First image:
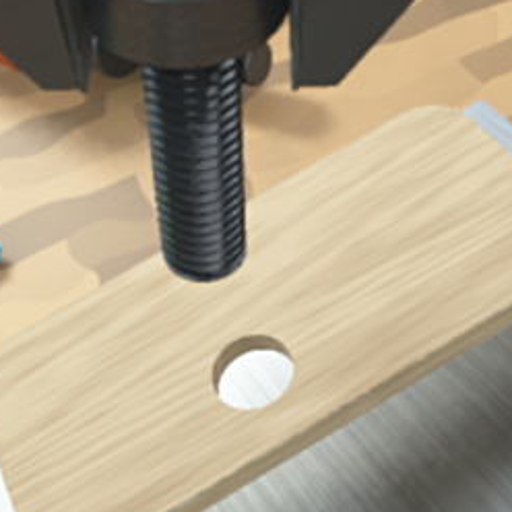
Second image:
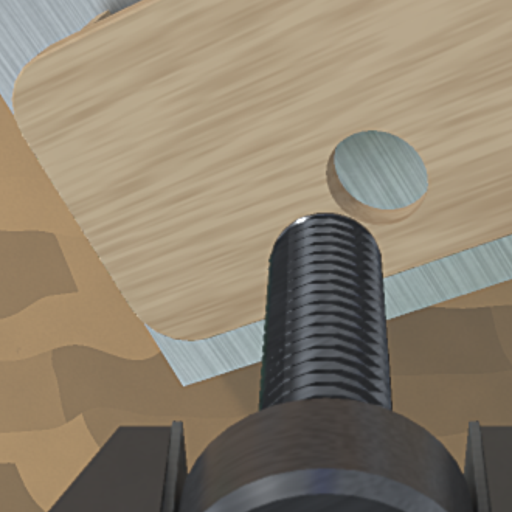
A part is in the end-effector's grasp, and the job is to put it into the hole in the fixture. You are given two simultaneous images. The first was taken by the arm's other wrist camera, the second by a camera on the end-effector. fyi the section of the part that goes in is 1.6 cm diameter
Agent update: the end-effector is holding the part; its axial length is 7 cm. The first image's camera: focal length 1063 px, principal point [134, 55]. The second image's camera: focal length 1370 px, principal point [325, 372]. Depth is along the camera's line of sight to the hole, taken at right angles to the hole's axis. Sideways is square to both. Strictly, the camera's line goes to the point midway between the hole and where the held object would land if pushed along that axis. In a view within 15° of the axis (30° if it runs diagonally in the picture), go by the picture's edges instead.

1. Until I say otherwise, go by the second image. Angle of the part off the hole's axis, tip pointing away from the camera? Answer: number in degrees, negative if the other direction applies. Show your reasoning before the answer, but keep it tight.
Tip at [325, 260]
50 mm back along its center line: [325, 480]
If it were straight, that would be at [218, 478]
The difference has a component of 36.9 px closer to the camera
At about 6.95 px/mm, that's 36.9 / 6.95 = 5.3 mm
Its rear end leans asin(5.3 / 50) = 6° that way, so its tip points farther from the camera
Answer: 6
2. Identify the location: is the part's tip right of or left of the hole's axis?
Left
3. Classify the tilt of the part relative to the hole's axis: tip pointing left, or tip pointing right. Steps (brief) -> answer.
Tip at [325, 260]
50 mm back along its center line: [325, 480]
If it were straight, that would be at [218, 478]
The difference has a component of 96.6 px right
At about 9.2 px/mm, that's 96.6 / 9.2 = 10.5 mm
Its rear end leans asin(10.5 / 50) = 12° that way, so its tip points left
Answer: Left
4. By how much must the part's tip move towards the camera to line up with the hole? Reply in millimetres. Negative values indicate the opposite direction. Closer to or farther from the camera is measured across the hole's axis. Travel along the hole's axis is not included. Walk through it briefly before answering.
The second image: tip at [325, 260], hole at [376, 178]
The first image: tip at [203, 250], hole at [251, 370]
Let g be the gap along the axis, d the offset away from the second image's camera, and s the offset to the right in the second image
s ≈ -1.5 mm
In the second image it looks 13.2 mm out along the axis: 0.47 g + 0.88 d + 0.01 s = 13.2
In the first image it looks 22.4 mm out along the axis: 0.58 g - 0.59 d - 0.56 s = 22.4
Solving: g = 34.0 mm, d = -3.1 mm
Answer: -3.1
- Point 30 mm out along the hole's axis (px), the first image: [210, 279]
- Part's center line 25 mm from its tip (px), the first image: [197, 153]
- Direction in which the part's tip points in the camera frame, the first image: [0.09, 0.77, 0.64]
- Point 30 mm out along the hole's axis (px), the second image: [333, 269]
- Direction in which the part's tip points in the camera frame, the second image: [0.00, -0.54, 0.84]
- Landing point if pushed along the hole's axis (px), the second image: [376, 158]
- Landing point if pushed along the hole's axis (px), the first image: [251, 355]
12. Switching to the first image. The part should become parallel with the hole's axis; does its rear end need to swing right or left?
Left
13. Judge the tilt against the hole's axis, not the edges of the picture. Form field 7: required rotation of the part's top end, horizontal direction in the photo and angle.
Left, 13°
